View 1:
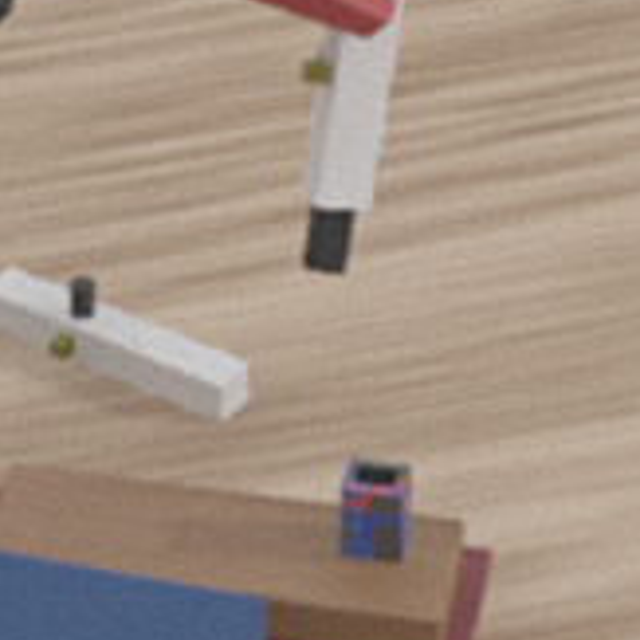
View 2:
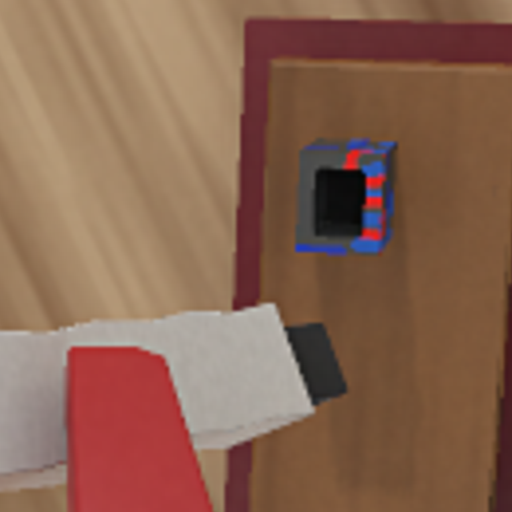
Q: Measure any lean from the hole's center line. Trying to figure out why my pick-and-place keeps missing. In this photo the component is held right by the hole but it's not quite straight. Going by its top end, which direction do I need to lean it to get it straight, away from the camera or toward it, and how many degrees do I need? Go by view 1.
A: Toward the camera, 18°

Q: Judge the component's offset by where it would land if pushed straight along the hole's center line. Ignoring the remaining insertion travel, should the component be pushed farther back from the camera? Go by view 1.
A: Yes.

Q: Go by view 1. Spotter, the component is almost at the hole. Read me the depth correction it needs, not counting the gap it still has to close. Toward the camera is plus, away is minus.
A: -1.7 mm

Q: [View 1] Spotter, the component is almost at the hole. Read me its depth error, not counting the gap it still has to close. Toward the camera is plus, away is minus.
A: +1.7 mm

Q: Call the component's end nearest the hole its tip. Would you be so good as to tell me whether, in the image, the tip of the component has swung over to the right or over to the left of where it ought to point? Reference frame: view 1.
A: It has swung 8° over to the left.

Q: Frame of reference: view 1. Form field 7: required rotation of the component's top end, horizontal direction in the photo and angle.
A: Left, 8°

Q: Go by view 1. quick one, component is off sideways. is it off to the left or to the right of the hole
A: to the left
